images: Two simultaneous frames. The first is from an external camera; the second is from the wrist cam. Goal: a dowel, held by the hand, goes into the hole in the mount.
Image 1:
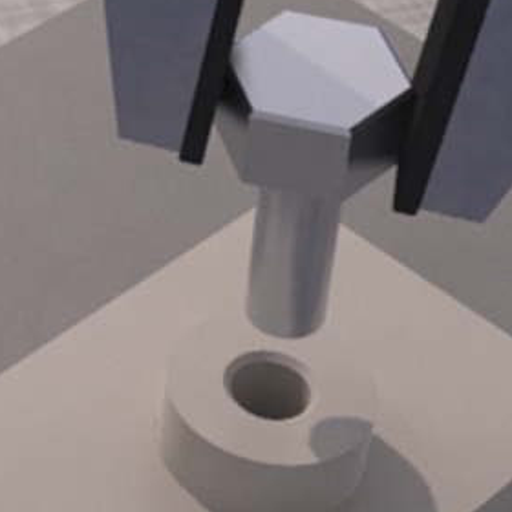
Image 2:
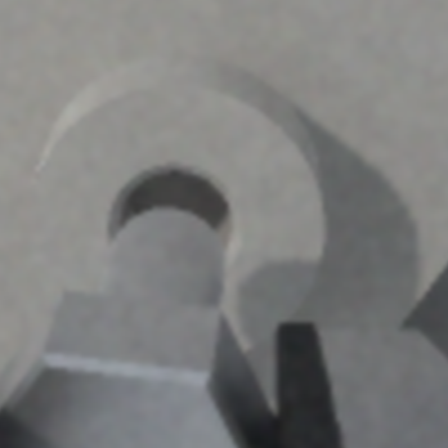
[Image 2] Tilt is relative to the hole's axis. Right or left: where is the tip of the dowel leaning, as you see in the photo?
right
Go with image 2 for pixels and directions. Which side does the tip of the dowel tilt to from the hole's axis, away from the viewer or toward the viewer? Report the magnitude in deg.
Toward, 3°
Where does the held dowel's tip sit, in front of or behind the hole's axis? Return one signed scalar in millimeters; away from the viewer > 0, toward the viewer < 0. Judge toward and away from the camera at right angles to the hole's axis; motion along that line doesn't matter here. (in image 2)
-1.1
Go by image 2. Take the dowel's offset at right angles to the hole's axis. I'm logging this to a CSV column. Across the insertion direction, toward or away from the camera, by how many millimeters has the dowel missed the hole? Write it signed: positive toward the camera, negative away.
1.1
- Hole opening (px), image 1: [271, 385]
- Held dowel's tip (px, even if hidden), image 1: [284, 314]
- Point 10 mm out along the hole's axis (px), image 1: [286, 315]
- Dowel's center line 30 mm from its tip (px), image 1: [314, 88]
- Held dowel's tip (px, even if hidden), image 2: [169, 258]
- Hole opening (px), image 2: [175, 228]
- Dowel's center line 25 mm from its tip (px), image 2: [129, 432]
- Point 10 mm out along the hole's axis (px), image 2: [170, 279]
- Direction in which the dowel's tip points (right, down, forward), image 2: [0.11, -0.26, 0.96]
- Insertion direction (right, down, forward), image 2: [0.05, -0.22, 0.97]
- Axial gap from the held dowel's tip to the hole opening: 9.0 mm
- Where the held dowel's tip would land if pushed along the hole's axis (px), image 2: [173, 214]
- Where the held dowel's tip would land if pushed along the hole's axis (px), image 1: [271, 377]
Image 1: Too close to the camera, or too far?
Too far.
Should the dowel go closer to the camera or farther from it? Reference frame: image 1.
Closer
